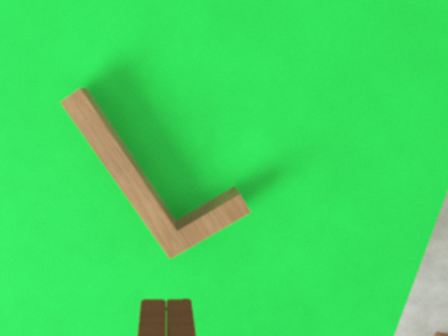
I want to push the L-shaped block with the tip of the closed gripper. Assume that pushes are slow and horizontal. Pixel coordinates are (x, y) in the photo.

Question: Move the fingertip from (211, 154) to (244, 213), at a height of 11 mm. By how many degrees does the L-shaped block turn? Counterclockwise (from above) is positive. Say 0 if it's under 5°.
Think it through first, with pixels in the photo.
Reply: In the photo, it goes mostly down.
The center of mass is at (153, 187).
The push's line passes right of the center of mass.
Pushing down, right of the center of mass, turns it clockwise.
Answer: -16
